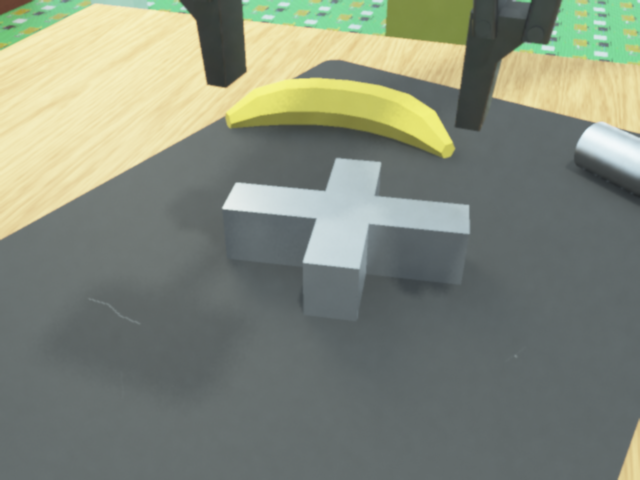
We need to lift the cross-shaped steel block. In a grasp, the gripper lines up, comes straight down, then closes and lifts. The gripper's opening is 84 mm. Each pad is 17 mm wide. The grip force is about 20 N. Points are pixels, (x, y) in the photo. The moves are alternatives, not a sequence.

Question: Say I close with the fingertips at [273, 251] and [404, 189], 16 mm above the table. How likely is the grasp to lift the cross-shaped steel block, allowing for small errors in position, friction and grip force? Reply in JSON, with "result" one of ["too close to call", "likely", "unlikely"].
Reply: {"result": "likely"}

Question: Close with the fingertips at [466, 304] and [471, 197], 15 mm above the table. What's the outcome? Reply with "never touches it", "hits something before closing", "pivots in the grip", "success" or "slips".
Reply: pivots in the grip

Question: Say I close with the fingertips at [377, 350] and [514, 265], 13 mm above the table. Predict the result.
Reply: The fingers miss it, and close on air.

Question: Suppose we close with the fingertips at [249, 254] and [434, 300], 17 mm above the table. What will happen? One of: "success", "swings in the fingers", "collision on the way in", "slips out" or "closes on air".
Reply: swings in the fingers

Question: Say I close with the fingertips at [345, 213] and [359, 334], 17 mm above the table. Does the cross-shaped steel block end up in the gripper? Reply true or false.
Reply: false

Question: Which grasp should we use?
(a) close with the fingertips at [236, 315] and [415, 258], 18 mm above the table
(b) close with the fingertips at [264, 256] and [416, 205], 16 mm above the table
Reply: (b)

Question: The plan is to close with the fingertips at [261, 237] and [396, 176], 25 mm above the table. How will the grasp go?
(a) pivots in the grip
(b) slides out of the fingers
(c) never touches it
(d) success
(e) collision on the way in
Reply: d

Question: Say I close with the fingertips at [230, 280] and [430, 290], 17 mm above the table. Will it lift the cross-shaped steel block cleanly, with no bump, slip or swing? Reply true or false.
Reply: false
